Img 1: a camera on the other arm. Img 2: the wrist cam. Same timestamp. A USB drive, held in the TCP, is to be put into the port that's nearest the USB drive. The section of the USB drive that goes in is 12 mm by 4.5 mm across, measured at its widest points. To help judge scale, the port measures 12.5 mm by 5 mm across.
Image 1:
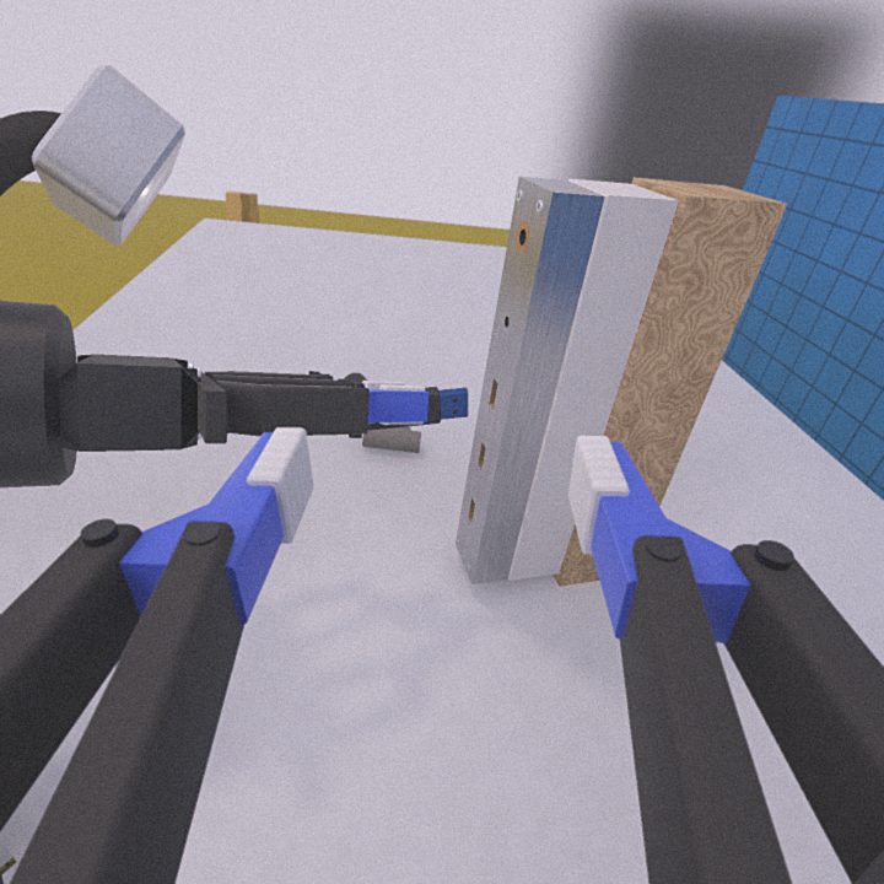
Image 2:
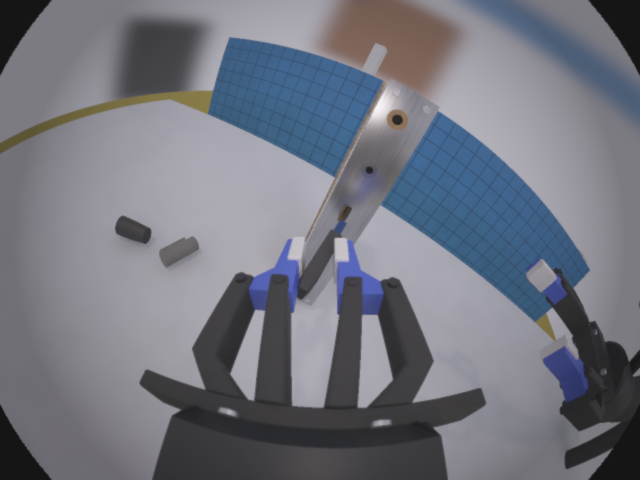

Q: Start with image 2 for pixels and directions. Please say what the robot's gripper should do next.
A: Swing the USB drive's rear end 10° right and 7° toward the camera, pivoting on its tip. Move the USB drive 0.6 mm right and 3.3 mm toward the camera. Then slide it straight in.

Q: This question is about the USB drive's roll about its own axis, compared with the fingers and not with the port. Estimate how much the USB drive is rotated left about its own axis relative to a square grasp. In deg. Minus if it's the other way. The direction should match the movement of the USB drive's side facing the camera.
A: -22
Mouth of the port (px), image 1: (493, 394)
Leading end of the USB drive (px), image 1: (467, 402)
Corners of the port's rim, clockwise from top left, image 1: (493, 377), (498, 383), (493, 409), (489, 403)
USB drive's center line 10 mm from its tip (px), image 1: (443, 404)
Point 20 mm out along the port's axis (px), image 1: (447, 395)
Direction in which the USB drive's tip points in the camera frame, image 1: [0.99, -0.10, 0.09]
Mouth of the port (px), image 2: (344, 214)
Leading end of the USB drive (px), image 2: (339, 227)
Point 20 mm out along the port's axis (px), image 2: (339, 232)
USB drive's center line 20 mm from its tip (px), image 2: (326, 249)
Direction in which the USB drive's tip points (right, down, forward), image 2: [0.40, -0.60, 0.70]
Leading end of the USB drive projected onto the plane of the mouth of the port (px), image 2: (342, 218)
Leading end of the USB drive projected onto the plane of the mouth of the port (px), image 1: (492, 401)

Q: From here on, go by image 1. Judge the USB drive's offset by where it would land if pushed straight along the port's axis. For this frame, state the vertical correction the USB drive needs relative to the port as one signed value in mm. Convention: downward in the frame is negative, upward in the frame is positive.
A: +3.0 mm

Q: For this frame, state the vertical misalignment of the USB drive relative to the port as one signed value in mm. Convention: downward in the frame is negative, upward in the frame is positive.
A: -3.0 mm
